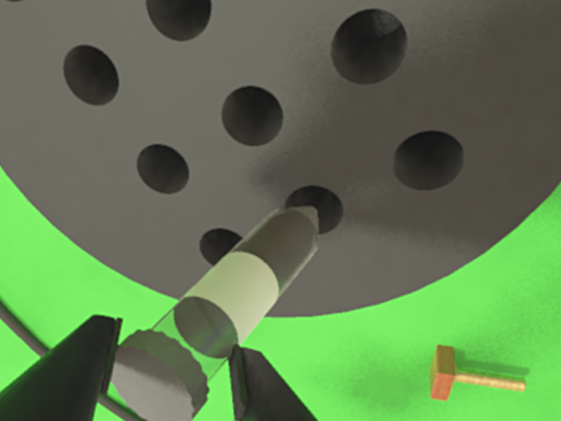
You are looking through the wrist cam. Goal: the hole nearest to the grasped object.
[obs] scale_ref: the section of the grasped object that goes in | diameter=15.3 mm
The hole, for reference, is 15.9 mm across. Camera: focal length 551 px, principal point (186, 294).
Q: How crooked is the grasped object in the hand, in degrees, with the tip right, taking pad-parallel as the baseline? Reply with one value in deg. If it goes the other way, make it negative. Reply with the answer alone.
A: +29

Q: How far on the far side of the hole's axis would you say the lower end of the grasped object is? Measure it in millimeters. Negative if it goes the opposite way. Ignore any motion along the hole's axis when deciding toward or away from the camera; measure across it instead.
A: -0.6

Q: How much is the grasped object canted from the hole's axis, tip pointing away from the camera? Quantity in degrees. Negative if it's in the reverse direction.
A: +3

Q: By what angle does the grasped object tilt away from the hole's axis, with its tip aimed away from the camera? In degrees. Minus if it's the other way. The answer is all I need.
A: +3

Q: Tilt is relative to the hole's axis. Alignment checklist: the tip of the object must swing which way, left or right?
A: left

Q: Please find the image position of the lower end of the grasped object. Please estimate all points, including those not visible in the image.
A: (310, 212)

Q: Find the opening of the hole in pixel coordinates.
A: (313, 211)

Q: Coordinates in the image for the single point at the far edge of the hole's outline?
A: (307, 234)

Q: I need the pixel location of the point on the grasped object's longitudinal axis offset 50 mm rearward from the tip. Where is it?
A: (218, 313)

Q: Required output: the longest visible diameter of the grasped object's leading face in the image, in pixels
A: 14 px

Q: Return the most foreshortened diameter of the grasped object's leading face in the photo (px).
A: 12 px

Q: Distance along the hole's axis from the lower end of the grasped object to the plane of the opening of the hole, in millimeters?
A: 2.1 mm

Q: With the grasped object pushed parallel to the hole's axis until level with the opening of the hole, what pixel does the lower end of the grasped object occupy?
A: (311, 208)

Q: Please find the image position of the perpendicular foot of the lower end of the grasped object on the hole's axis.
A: (312, 215)
